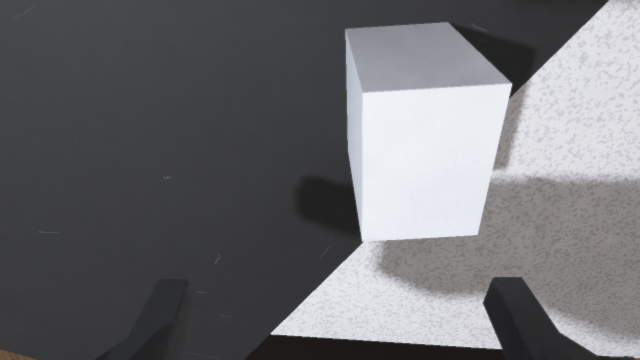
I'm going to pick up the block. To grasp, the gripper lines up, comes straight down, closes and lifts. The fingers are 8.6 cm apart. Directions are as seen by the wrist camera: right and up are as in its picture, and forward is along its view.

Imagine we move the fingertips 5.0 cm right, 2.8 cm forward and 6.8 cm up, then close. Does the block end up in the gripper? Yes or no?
No

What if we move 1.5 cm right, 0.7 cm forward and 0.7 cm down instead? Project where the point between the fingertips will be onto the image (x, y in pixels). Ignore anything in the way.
(387, 306)

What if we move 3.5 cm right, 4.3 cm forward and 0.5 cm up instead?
(422, 248)

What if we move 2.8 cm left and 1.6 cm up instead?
(244, 236)

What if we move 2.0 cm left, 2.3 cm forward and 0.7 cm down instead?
(280, 293)

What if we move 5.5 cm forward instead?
(334, 256)

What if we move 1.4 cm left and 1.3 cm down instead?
(293, 335)
